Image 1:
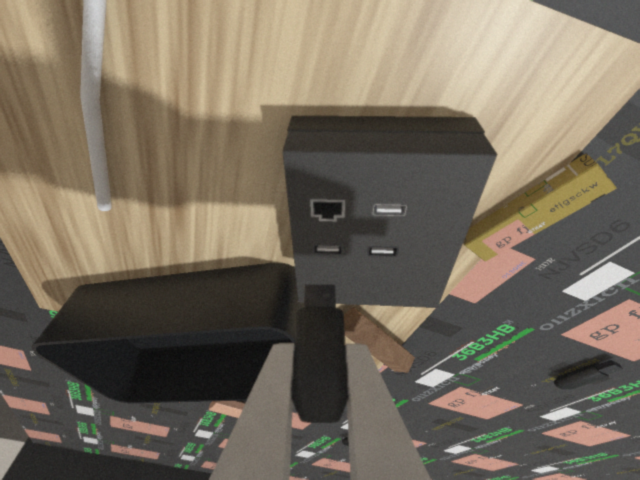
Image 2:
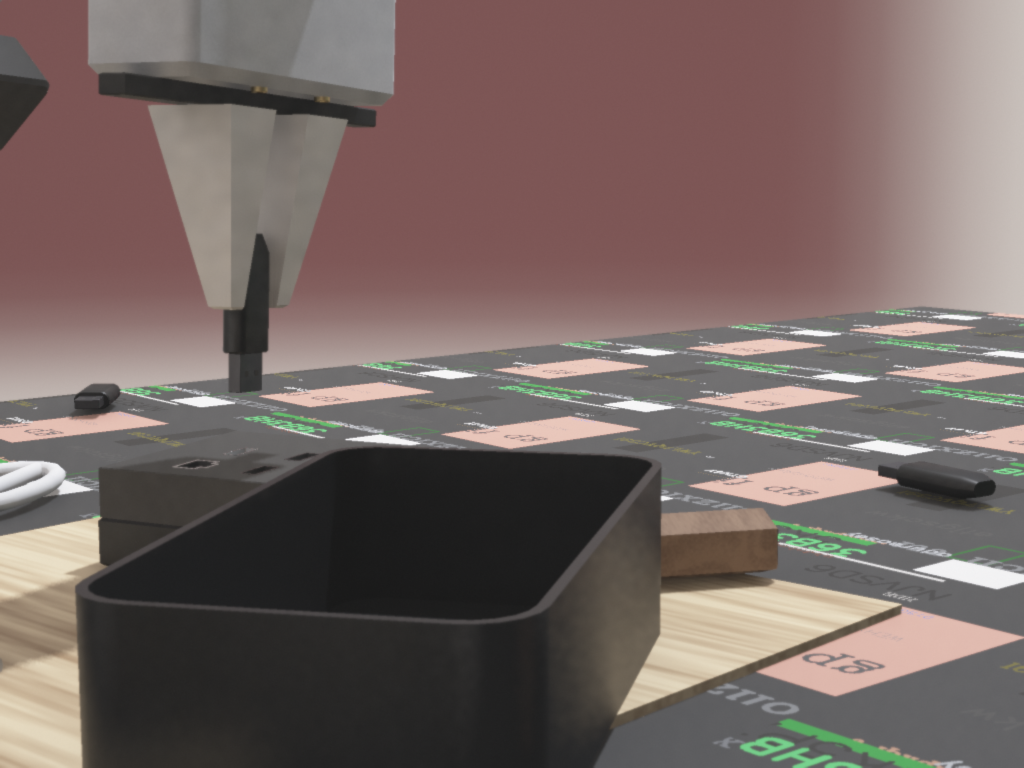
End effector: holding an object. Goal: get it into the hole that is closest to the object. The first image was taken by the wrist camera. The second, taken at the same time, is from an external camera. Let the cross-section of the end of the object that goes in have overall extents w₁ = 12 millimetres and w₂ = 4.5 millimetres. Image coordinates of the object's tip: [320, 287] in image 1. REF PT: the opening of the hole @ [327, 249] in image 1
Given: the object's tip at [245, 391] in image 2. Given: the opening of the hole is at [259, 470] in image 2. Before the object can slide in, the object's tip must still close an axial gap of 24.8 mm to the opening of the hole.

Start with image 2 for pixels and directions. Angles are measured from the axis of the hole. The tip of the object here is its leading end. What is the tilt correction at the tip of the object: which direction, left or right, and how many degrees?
Right, 2°
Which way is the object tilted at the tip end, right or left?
Left
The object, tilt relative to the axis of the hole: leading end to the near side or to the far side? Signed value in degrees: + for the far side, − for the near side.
-3
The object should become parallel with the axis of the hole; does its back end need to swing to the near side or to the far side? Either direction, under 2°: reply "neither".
near side
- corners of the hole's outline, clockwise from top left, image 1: [314, 245], [341, 246], [341, 253], [314, 252]
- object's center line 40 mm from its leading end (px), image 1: [320, 389]
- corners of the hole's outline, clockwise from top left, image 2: [241, 473], [264, 466], [277, 467], [255, 474]
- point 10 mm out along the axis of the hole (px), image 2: [258, 438]
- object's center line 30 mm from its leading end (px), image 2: [246, 293]
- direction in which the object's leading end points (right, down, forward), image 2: [-0.02, 1.00, 0.08]
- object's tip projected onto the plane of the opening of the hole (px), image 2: [247, 470]
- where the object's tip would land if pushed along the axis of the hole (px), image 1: [323, 244]
